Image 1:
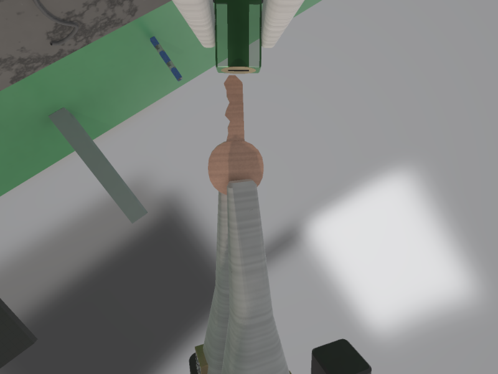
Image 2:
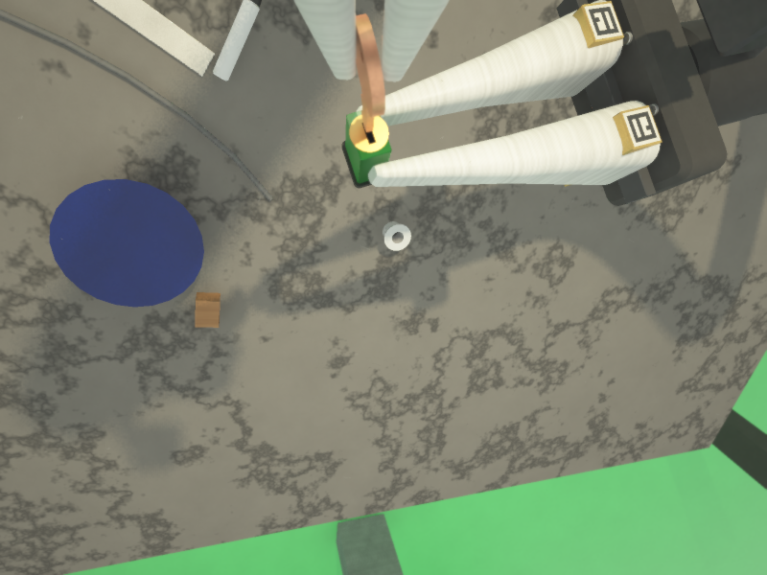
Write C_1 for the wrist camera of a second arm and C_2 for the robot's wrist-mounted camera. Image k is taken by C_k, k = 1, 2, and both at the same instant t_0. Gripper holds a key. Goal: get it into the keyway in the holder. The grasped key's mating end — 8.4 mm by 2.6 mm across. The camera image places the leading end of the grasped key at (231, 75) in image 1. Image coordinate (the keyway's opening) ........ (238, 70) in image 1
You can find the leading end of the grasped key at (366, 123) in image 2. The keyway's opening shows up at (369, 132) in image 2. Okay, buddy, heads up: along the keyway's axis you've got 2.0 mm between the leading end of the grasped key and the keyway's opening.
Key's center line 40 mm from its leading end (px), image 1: (235, 170)
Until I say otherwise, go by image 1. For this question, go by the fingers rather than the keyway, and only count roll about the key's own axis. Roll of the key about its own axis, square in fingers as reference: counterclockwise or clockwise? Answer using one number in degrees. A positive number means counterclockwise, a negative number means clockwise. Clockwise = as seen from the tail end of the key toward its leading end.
15
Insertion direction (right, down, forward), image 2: [-0.09, 0.07, 0.99]
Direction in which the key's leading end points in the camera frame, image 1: [-0.03, -0.97, -0.26]
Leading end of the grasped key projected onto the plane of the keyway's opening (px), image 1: (231, 70)
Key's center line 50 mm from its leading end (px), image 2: (368, 45)
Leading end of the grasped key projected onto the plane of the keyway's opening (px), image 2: (366, 125)
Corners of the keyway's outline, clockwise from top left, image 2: (361, 122), (369, 120), (376, 142), (369, 144)
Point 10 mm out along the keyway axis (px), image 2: (370, 120)
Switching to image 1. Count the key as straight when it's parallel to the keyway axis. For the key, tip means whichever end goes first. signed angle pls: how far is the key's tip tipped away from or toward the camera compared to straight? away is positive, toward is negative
-4°
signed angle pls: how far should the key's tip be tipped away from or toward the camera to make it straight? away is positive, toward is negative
+4°
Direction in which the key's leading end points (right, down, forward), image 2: [-0.04, 0.01, 1.00]
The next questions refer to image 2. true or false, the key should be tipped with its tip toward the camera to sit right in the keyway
true
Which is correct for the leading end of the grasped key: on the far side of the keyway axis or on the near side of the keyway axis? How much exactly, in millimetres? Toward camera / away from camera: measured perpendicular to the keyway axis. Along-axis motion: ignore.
Far side, 2 mm
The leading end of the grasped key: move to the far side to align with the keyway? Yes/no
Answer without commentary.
No
